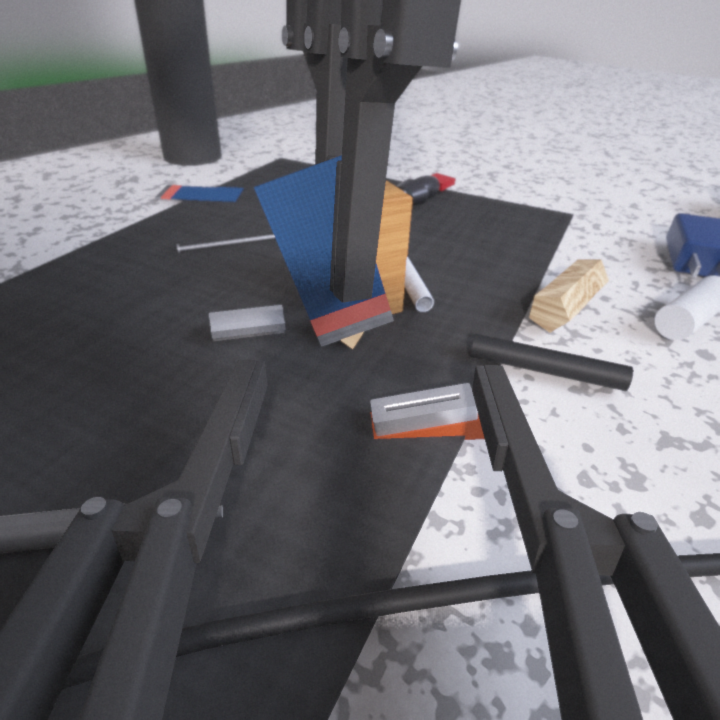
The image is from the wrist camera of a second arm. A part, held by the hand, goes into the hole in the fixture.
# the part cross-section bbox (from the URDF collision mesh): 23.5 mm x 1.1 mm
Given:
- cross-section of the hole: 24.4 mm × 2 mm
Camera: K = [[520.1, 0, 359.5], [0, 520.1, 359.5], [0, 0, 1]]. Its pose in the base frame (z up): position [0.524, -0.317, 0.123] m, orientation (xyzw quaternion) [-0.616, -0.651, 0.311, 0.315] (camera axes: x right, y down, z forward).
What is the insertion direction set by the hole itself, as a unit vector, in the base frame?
[-0.02, 0.18, -0.98]
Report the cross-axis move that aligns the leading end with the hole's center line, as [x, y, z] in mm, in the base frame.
[5.0, 17.1, 3.1]
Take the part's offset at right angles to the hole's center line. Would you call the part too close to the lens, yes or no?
No
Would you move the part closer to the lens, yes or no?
Yes
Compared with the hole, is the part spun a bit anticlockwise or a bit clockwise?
anticlockwise
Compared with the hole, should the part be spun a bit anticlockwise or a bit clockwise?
clockwise
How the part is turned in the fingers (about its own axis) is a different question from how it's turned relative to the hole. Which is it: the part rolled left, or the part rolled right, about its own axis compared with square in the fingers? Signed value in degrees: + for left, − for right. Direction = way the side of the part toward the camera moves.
17
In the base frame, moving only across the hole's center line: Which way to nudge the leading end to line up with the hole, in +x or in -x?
+x
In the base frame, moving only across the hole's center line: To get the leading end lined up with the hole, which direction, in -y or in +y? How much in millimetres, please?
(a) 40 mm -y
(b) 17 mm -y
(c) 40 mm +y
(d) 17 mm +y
d
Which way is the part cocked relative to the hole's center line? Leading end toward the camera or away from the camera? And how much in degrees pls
away, 1 degree
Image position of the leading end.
(357, 332)
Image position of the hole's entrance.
(422, 402)
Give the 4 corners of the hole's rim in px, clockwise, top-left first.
(385, 406), (458, 394), (460, 398), (385, 410)
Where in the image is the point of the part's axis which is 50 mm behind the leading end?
(300, 176)
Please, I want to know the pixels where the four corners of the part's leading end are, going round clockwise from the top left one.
(321, 344), (393, 318), (393, 320), (321, 346)
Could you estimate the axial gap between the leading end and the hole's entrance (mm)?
27 mm
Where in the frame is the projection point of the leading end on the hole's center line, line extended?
(414, 336)
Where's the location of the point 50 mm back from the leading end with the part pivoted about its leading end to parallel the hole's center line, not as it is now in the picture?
(324, 169)
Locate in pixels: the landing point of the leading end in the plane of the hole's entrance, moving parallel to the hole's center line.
(370, 396)
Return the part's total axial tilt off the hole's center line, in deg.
7 degrees
